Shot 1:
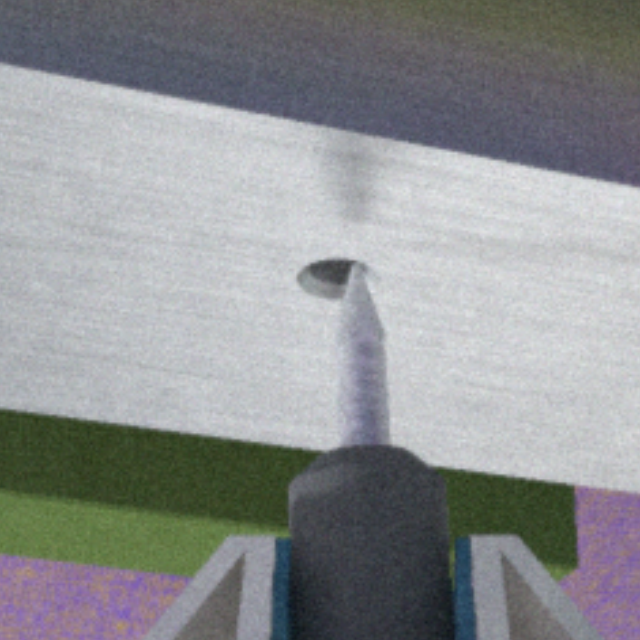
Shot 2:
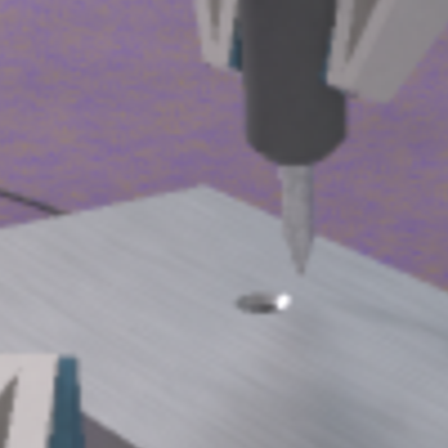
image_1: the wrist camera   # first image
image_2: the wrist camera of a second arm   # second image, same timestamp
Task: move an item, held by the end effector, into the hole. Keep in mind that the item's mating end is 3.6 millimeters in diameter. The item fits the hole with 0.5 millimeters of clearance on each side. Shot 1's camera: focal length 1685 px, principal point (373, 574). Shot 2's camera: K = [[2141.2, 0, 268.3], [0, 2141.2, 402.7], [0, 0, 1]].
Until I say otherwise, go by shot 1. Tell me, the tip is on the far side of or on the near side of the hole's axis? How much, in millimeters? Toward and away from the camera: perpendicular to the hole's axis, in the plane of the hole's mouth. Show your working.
Shot 1: tip at (356, 264), hole at (338, 279)
Shot 2: tip at (300, 277), hole at (262, 303)
Let g be the gap along the axis, d the offset away from shot 1's camera, and s the offset to the right in shot 1
s ≈ 1.4 mm
In shot 1 it looks -1.1 mm out along the axis: 0.87 g + 0.49 d = -1.1
In shot 2 it looks 2.8 mm out along the axis: 0.94 g - 0.27 d - 0.22 s = 2.8
Solving: g = 1.8 mm, d = -5.4 mm
=> 5.4 mm to the near side
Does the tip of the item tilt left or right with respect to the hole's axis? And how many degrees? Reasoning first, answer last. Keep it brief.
Tip at (356, 264)
20 mm back along its center line: (368, 527)
If it were straight, that would be at (356, 519)
The difference has a component of 13.1 px right
At about 14.4 px/mm, that's 13.1 / 14.4 = 0.9 mm
Its rear end leans asin(0.9 / 20) = 3° that way, so its tip points left
=> 3° left
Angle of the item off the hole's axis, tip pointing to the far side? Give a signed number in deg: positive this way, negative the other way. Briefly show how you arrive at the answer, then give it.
Tip at (356, 264)
20 mm back along its center line: (368, 527)
If it were straight, that would be at (356, 519)
The difference has a component of 9.6 px to the far side
At about 5.17 px/mm, that's 9.6 / 5.17 = 1.9 mm
Its rear end leans asin(1.9 / 20) = 5° that way, so its tip points to the near side
=> -5
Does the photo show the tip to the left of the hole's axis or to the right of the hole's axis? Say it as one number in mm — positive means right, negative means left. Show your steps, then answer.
Tip at (356, 264), hole at (338, 279)
Gap along the axis ≈ 1.8 mm
Pushed straight in, it lands at (356, 243)
Its miss has a component of 18.1 px right
Scale that way ≈ 13.39 px/mm
Offset = 18.1 / 13.39 = 1.4 mm
=> 1.4
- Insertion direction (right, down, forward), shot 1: [0.00, -0.94, 0.33]
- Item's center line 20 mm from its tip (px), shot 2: (295, 110)
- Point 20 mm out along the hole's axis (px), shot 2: (259, 129)
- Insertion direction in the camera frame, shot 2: [0.02, 0.92, 0.39]
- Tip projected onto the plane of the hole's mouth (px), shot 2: (301, 292)
